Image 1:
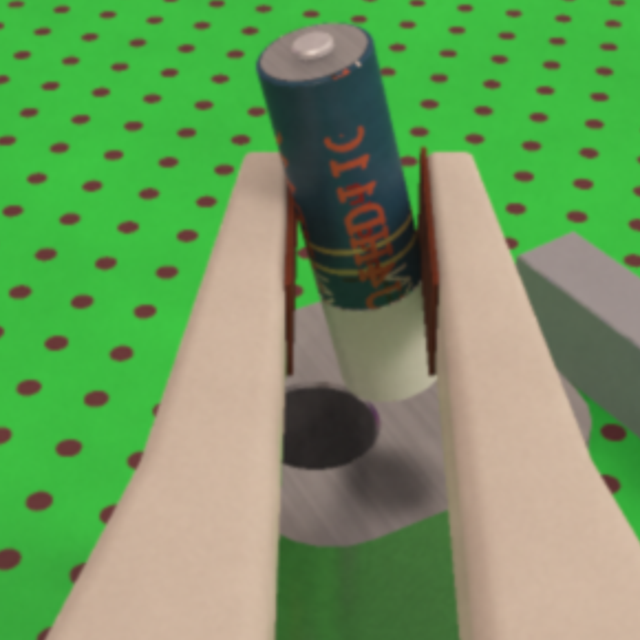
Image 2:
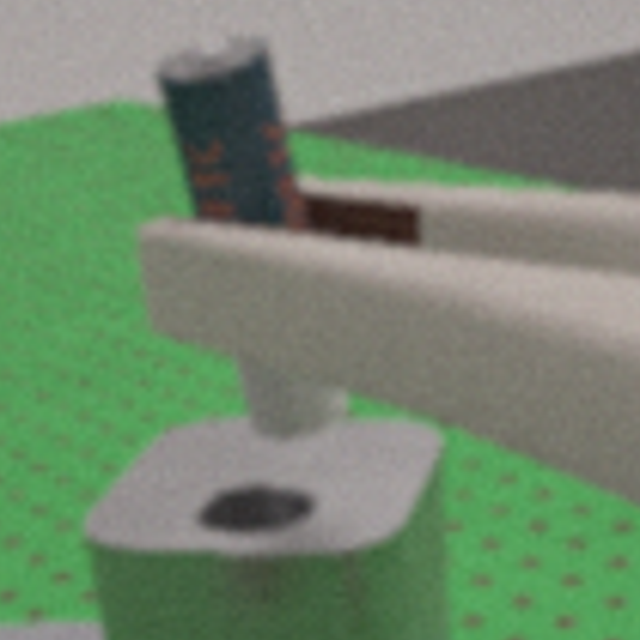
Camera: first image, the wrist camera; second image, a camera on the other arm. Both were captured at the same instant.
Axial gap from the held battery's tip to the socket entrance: 10.4 mm
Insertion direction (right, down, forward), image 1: [0.00, 0.84, 0.54]
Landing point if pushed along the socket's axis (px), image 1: [392, 424]
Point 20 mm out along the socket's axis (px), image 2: [239, 370]
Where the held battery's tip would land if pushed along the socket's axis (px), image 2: [306, 483]
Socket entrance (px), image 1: [315, 424]
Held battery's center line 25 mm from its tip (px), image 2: [258, 249]
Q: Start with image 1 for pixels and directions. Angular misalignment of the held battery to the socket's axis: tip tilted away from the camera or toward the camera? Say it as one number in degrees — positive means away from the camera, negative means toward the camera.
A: +1
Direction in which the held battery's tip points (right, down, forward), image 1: [0.21, 0.82, 0.54]
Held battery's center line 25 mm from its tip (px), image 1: [356, 220]
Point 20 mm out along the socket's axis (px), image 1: [315, 310]
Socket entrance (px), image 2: [255, 507]
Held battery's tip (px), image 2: [299, 414]
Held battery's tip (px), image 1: [393, 367]
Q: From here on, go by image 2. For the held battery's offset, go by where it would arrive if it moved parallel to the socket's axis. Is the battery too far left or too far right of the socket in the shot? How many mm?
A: Right, 7.7 mm
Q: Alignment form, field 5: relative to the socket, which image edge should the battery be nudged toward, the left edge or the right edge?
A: Left edge
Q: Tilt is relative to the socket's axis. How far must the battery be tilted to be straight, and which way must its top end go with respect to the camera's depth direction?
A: 9 degrees, top end away from the camera
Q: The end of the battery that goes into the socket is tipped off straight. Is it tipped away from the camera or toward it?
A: away
